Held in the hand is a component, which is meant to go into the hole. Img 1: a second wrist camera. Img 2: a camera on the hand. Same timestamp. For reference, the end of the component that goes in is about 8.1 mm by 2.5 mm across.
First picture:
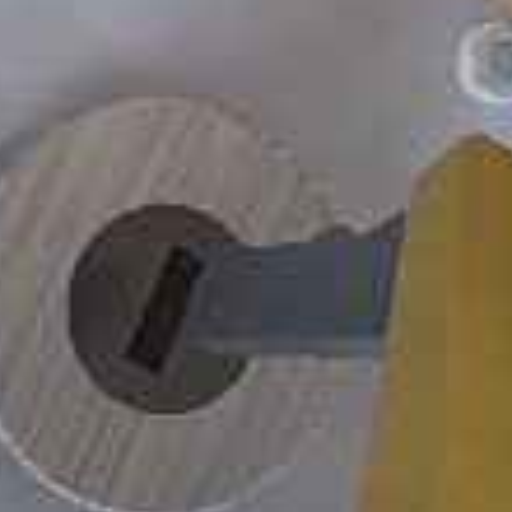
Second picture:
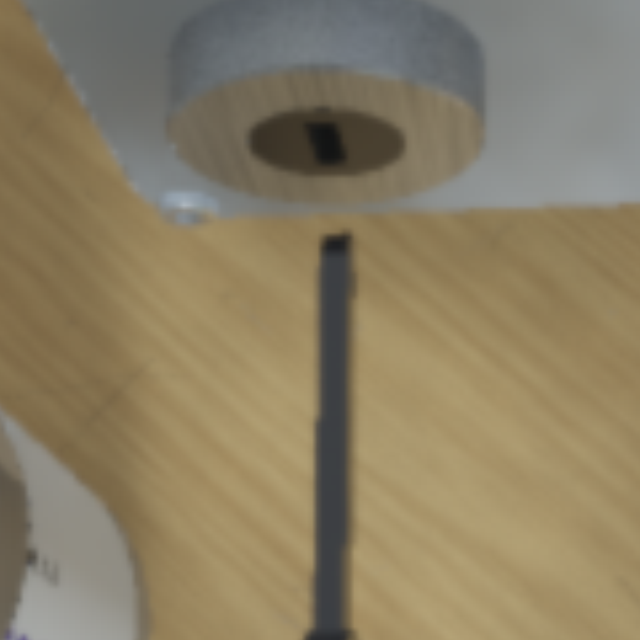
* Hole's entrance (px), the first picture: (166, 309)
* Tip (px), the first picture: (212, 290)
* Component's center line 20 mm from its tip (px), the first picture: (360, 284)
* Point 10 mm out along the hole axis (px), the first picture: (230, 307)
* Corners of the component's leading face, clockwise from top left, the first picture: (204, 264), (236, 282), (220, 316), (188, 298)
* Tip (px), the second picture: (339, 238)
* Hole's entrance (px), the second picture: (326, 143)
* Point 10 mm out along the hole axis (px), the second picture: (325, 249)
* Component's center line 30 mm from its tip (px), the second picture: (334, 585)
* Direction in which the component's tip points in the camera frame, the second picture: [-0.02, -0.93, 0.36]
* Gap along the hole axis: 8.8 mm
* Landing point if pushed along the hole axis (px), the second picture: (340, 146)
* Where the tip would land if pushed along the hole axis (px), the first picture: (156, 292)
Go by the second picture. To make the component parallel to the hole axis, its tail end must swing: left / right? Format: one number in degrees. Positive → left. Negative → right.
0
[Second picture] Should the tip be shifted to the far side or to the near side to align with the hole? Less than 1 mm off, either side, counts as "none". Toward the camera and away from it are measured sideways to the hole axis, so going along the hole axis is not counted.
none
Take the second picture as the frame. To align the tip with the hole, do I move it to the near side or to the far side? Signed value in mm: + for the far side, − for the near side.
-0.5
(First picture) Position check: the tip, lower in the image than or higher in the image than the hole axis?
Higher
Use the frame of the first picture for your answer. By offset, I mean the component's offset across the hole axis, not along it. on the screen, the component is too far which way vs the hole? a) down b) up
b
